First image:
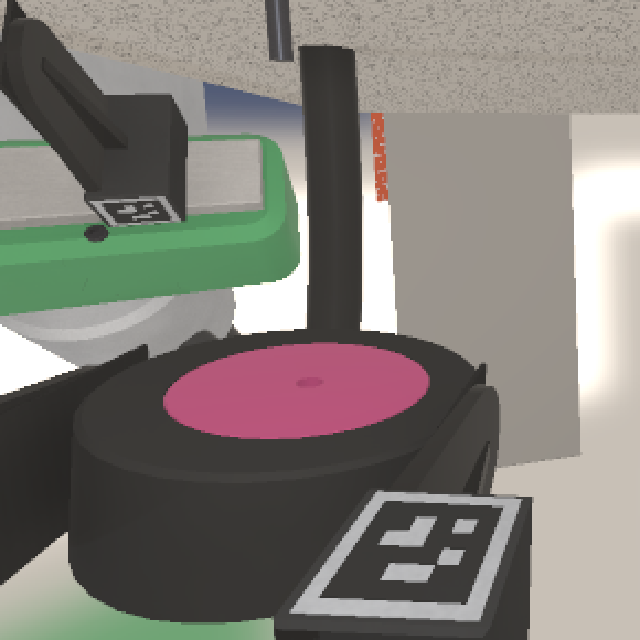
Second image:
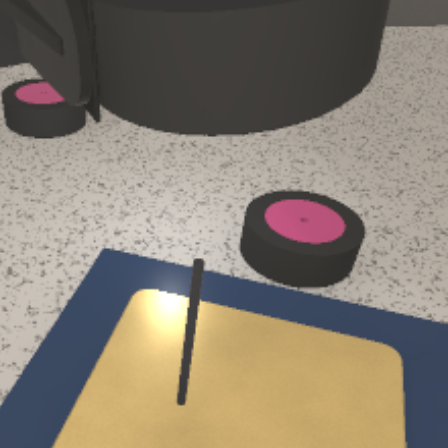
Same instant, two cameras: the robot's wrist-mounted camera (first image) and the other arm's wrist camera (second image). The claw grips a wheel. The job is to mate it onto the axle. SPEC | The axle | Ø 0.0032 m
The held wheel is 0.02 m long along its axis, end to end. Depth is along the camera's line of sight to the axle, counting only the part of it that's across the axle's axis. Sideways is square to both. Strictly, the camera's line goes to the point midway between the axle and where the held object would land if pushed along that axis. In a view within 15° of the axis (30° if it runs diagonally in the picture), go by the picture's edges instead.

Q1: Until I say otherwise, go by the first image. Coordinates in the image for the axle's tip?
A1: (281, 60)

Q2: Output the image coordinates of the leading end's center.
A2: (309, 382)

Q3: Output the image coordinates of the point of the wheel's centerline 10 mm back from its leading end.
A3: (305, 438)

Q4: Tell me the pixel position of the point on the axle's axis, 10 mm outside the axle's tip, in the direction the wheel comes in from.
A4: (287, 126)

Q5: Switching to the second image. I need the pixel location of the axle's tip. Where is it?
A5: (199, 261)

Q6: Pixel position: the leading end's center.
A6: (226, 65)

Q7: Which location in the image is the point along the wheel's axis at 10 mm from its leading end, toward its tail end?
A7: (226, 12)

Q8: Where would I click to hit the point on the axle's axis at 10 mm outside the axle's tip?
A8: (203, 231)

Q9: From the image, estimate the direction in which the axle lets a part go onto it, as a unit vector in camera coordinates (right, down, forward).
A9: [-0.03, 0.74, 0.67]

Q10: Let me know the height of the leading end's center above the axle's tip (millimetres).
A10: 52 mm

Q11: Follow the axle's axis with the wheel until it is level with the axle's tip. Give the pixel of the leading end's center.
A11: (199, 270)

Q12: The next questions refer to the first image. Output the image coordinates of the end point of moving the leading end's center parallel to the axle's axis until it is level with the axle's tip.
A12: (284, 63)

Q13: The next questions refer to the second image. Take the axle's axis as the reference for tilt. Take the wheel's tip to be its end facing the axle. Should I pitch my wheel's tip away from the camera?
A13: No.

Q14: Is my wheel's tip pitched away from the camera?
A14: Yes.

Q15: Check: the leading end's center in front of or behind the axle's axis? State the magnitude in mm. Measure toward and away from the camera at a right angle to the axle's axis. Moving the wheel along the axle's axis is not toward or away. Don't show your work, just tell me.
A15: In front, 4 mm

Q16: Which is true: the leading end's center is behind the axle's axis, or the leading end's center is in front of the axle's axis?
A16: In front

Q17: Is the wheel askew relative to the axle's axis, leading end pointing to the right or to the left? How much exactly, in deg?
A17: Right, 7.2 degrees

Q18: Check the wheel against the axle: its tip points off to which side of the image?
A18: Right

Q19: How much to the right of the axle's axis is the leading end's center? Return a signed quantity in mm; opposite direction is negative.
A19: 0

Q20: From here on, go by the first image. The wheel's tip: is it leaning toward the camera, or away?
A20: toward

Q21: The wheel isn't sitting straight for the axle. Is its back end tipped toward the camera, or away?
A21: Away
